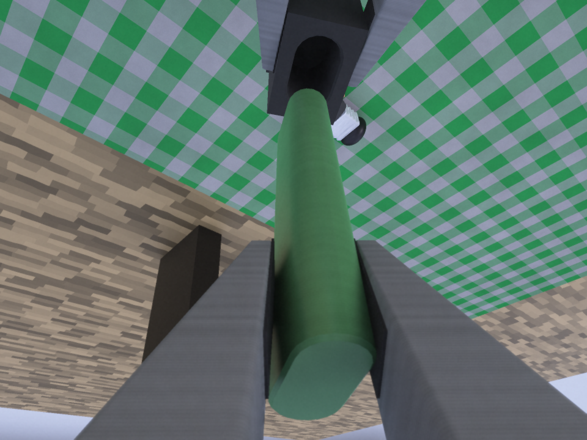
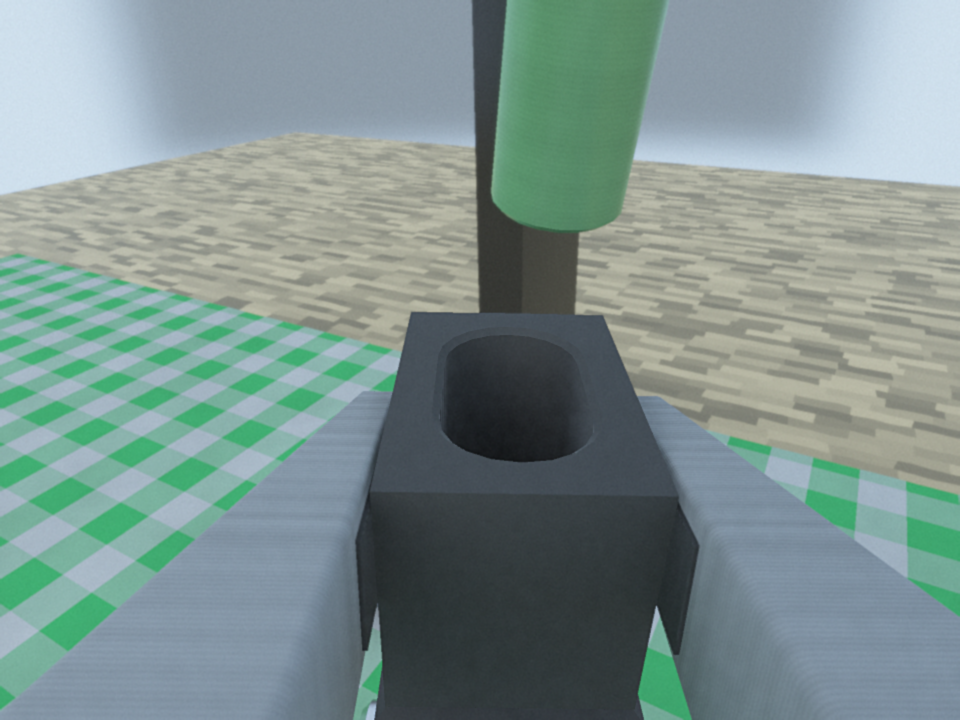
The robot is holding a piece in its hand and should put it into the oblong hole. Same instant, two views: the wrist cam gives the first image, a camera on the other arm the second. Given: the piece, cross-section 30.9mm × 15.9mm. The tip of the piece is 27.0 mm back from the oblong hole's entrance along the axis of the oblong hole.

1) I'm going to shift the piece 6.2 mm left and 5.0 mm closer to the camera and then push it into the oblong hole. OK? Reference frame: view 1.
Not yet. That move goes the wrong way. Swing the piece's rear end 13° farther from the camera, pivoting on its tip. Turn it 4° counterclockwise, as seen from its rear end. Move the piece 6.2 mm right and 5.0 mm closer to the camera. Then push it straight in.

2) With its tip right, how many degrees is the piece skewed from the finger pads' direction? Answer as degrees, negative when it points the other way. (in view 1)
0

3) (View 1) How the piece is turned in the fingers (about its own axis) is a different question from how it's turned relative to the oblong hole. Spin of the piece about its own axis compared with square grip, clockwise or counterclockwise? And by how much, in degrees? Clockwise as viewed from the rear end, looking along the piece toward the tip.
Clockwise, 16°
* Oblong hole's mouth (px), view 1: (313, 75)
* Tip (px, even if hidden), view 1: (301, 124)
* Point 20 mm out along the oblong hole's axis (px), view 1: (315, 102)
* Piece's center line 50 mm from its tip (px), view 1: (306, 193)
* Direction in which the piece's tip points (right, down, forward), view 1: [-0.01, -0.63, 0.78]
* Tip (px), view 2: (554, 178)
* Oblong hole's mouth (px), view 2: (513, 382)
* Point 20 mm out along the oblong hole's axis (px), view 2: (521, 245)
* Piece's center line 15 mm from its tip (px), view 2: (573, 55)
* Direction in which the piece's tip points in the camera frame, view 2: [-0.07, 0.76, 0.64]
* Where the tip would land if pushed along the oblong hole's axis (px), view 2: (541, 361)
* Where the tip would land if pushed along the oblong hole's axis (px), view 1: (300, 86)

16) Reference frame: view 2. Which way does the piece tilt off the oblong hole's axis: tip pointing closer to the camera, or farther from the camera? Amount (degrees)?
Farther, 12°
